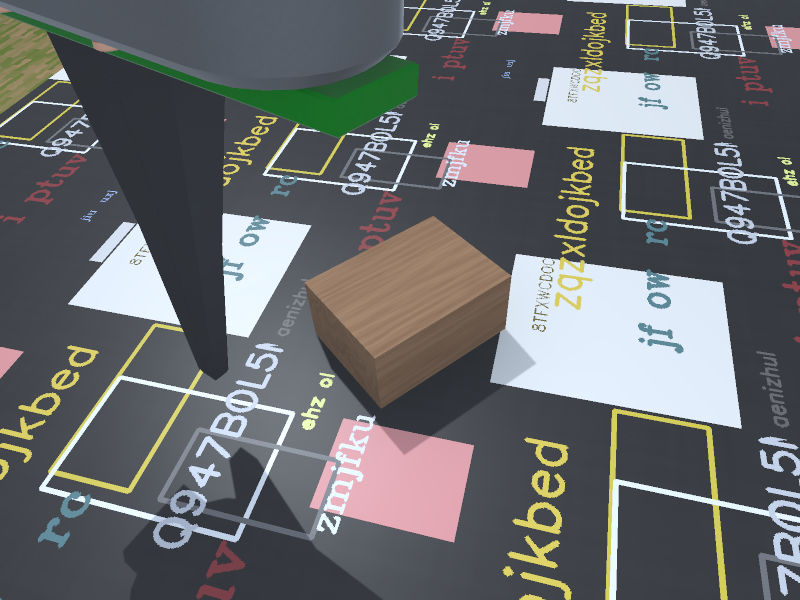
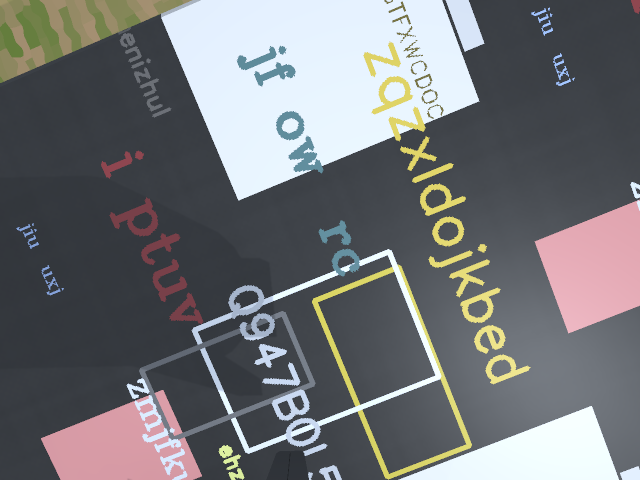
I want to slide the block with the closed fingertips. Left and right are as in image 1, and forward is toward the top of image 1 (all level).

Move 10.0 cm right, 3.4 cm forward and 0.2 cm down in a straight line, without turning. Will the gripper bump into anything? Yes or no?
Yes
